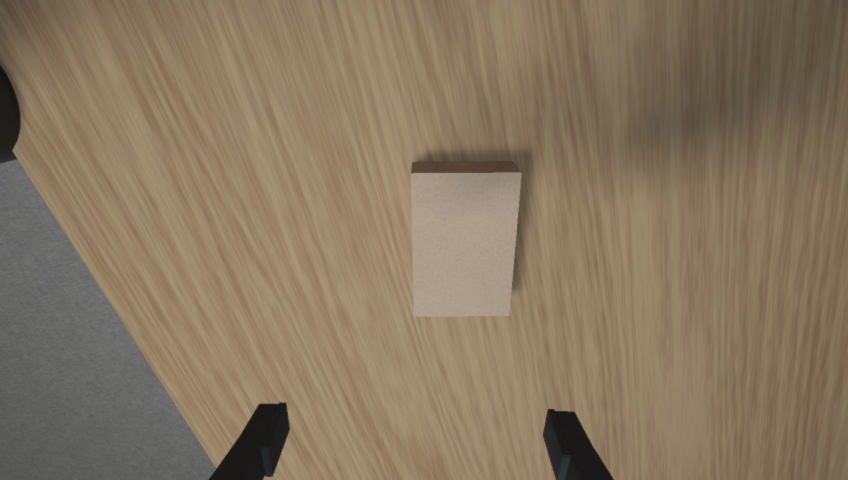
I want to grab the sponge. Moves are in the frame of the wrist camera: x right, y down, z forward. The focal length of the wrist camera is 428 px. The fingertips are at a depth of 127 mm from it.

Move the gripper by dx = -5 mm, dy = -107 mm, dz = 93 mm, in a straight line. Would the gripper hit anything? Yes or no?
No

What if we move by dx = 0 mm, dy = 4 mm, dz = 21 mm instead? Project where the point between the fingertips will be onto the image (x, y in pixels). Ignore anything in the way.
(417, 404)

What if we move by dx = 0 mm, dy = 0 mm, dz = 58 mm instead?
(419, 362)

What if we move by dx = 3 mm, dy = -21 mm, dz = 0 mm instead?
(426, 349)

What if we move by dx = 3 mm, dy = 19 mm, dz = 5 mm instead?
(425, 472)
